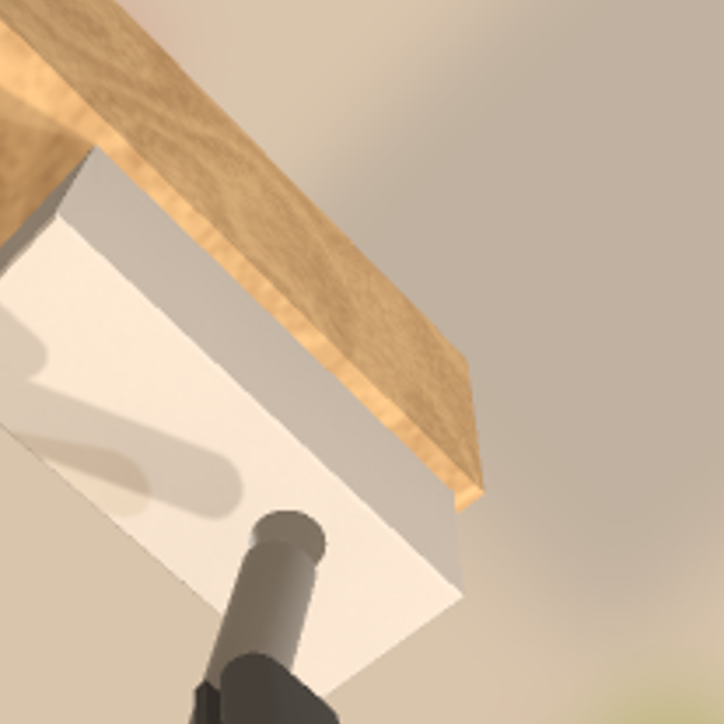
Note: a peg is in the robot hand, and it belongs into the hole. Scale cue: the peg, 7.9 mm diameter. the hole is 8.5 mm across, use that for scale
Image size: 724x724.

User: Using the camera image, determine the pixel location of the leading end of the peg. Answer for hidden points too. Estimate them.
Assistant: (279, 568)

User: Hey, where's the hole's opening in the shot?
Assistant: (287, 543)

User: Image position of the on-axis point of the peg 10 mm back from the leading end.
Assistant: (261, 630)

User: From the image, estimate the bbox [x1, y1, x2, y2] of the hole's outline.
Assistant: [249, 510, 326, 575]

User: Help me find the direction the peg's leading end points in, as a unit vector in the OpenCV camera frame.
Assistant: [0.24, -0.62, 0.74]

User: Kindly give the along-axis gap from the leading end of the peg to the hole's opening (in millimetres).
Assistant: 8.8

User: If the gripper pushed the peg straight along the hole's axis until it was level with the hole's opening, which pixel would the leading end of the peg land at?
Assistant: (284, 525)

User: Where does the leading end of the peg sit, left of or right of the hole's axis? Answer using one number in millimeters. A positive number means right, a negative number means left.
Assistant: -0.5

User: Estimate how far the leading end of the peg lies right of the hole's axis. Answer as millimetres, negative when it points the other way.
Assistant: -0.5

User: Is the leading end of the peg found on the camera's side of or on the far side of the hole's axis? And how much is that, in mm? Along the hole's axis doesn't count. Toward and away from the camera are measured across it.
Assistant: 2.3 mm to the camera's side

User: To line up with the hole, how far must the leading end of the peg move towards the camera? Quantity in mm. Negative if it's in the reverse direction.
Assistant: -2.3

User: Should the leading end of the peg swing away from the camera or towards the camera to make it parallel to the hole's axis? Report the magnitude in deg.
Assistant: 7° away

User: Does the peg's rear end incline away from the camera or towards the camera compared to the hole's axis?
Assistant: Away

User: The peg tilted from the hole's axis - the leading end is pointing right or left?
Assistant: Right
